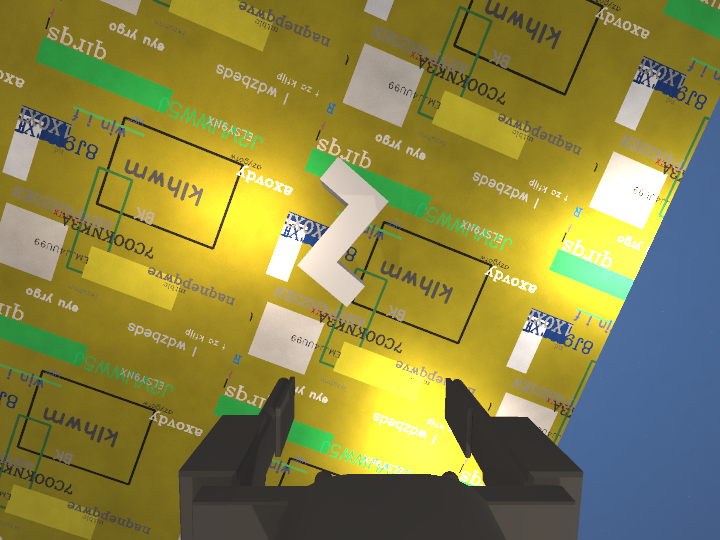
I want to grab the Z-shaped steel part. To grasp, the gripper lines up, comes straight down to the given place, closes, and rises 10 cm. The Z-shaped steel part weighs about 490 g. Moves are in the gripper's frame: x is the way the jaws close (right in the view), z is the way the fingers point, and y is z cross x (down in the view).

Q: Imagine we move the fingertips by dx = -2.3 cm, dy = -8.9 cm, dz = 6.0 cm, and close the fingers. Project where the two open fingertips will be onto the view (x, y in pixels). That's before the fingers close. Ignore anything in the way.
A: (280, 231) and (391, 233)

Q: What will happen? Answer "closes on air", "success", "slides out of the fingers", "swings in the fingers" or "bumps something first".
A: success
